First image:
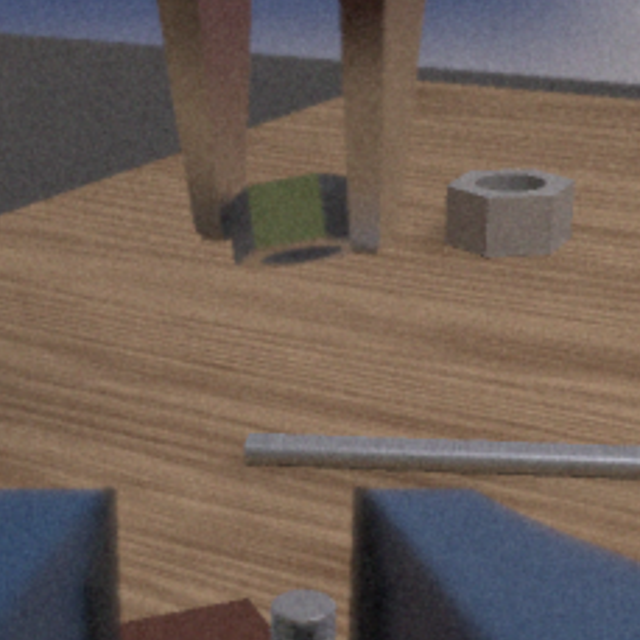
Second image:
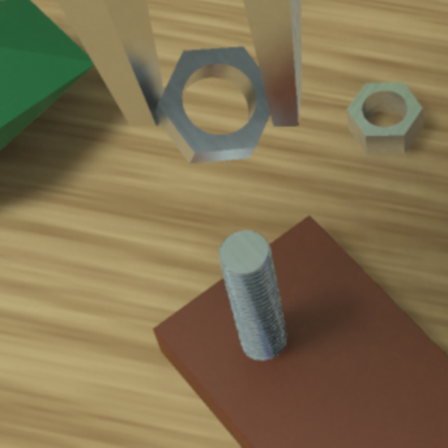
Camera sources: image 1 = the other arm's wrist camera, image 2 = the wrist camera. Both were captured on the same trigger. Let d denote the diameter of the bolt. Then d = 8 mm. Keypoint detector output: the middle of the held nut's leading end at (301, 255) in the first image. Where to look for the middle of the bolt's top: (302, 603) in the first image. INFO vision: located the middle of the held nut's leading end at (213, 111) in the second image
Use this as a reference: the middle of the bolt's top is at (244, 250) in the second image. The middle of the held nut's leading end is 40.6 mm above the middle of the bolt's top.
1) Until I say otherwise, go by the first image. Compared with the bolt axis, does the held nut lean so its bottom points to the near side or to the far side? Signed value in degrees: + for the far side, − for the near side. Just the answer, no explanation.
-26

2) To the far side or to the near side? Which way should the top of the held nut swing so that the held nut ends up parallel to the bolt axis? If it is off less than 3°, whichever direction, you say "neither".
near side

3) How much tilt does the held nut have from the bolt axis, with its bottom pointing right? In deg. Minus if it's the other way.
7

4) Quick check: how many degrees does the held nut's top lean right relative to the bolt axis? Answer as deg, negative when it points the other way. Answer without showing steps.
-7

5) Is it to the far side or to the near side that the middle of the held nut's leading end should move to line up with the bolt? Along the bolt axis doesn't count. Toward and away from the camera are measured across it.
near side

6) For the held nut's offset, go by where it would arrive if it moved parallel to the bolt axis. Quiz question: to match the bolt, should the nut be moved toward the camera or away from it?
Toward it

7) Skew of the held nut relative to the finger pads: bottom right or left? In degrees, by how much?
right, 15°

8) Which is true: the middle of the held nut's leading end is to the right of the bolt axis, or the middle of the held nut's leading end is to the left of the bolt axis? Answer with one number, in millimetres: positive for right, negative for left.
0.3
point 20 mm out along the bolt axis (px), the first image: (301, 446)
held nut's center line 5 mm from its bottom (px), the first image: (295, 208)
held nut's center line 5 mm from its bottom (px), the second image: (217, 102)
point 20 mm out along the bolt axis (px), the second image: (228, 178)
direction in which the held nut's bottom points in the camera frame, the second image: [-0.26, 0.24, 0.93]
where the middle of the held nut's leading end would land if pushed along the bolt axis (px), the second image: (248, 270)
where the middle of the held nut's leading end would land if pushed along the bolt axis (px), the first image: (305, 590)
